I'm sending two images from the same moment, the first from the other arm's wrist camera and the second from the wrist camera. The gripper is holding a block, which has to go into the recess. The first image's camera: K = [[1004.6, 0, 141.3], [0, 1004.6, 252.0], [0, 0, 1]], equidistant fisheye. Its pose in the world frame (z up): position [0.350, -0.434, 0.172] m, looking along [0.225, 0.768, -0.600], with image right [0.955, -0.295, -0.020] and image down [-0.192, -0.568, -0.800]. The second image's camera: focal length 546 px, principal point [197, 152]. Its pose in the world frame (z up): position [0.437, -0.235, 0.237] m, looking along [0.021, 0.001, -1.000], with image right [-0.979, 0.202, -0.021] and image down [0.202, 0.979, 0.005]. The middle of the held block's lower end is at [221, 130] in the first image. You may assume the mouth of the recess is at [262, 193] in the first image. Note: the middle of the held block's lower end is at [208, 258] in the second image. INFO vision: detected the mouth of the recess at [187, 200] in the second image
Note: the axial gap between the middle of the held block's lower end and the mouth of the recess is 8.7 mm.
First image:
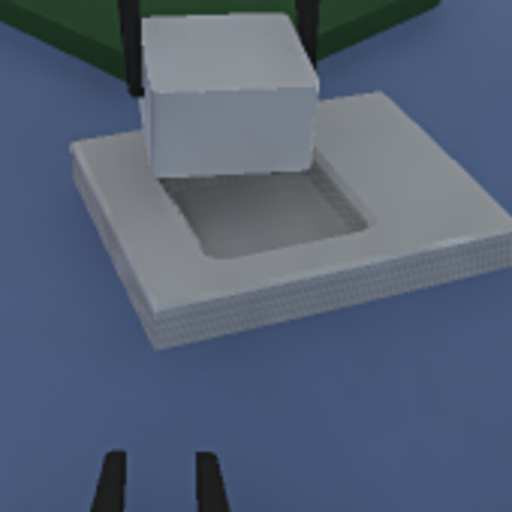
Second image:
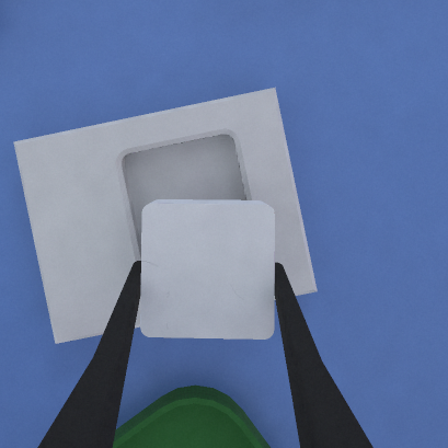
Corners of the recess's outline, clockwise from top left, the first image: [156, 165], [302, 140], [374, 224], [213, 257]
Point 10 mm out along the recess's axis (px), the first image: [263, 163]
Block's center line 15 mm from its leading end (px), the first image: [223, 87]
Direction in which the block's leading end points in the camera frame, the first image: [0.01, 0.78, 0.63]
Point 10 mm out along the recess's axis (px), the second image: [186, 203]
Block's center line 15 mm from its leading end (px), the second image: [207, 264]
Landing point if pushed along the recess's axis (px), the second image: [208, 253]
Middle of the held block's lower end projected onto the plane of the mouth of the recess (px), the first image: [220, 155]

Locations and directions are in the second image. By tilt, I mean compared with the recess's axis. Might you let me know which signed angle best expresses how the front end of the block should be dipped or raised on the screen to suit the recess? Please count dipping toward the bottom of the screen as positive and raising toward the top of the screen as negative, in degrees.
-2°

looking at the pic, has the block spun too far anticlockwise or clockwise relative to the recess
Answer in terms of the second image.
clockwise

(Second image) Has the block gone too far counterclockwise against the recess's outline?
No

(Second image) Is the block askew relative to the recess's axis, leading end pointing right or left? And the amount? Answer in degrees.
0 degrees

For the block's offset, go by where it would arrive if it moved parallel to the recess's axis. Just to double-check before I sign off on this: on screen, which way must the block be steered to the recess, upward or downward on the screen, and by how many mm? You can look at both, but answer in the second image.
Upward, 21.6 mm

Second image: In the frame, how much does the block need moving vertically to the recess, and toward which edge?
21.6 mm, toward the top edge

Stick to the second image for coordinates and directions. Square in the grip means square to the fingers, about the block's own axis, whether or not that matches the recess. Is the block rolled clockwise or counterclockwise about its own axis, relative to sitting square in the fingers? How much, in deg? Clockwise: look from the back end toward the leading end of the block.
0 degrees
